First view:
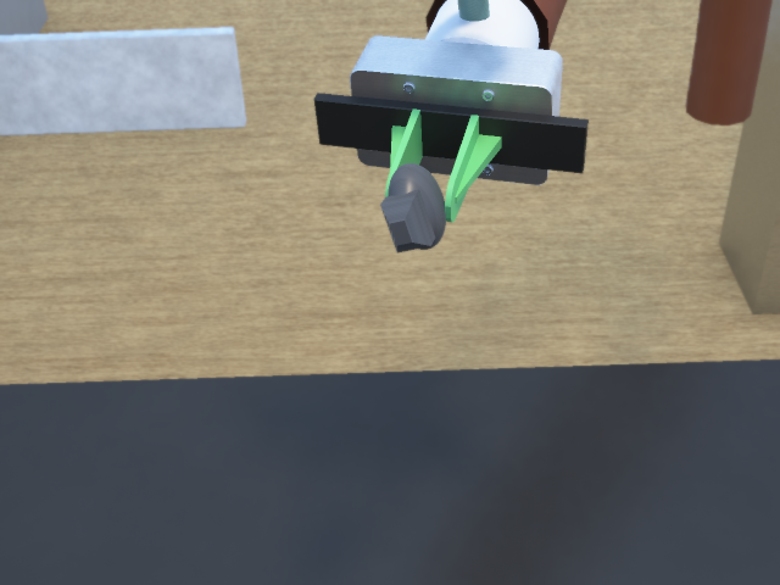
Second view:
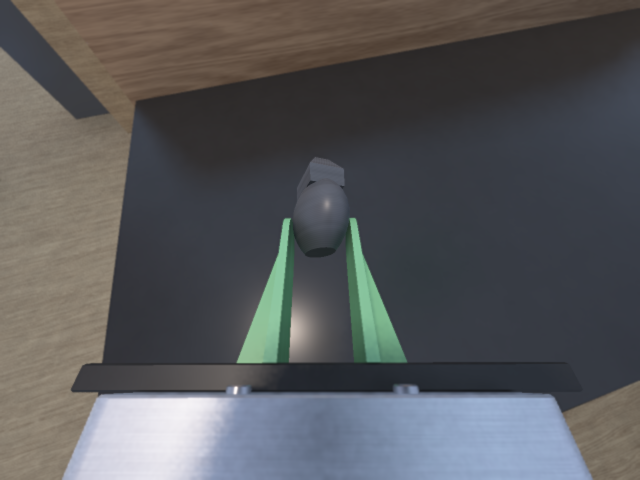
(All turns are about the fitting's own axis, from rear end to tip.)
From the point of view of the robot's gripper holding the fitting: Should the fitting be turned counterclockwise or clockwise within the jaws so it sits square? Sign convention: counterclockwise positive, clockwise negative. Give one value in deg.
20
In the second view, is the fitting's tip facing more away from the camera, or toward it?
away
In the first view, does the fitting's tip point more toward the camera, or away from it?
toward
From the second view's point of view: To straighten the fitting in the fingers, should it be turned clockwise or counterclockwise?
counterclockwise
